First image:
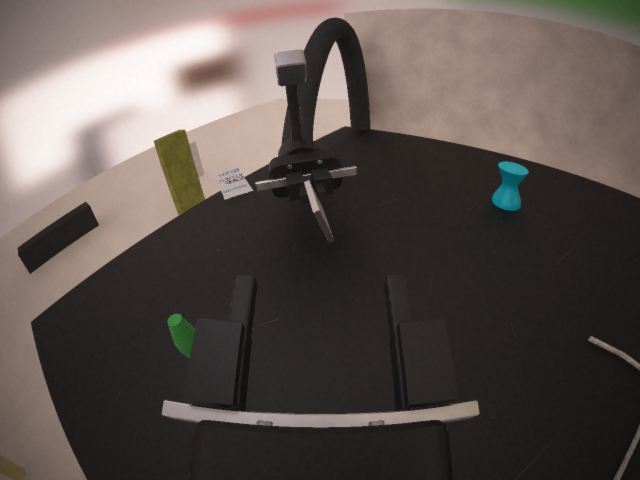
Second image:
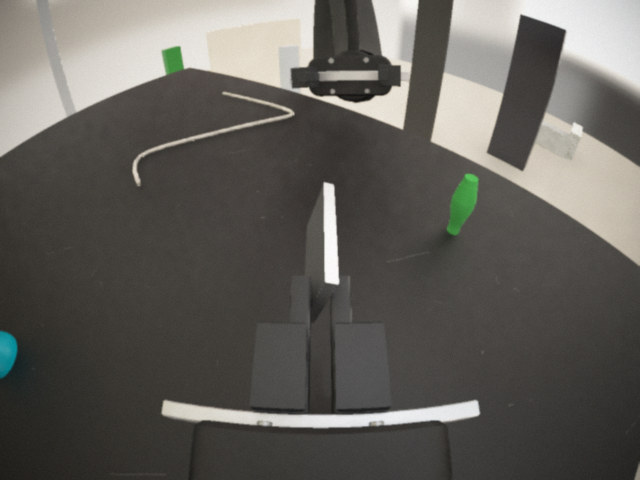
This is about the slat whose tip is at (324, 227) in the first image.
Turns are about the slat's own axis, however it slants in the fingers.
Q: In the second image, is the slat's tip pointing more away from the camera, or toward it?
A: Away
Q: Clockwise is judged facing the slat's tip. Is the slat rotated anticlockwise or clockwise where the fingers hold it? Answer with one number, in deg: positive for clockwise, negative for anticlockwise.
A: -17
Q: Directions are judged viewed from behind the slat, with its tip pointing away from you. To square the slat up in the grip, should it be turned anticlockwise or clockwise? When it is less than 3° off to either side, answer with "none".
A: Anticlockwise
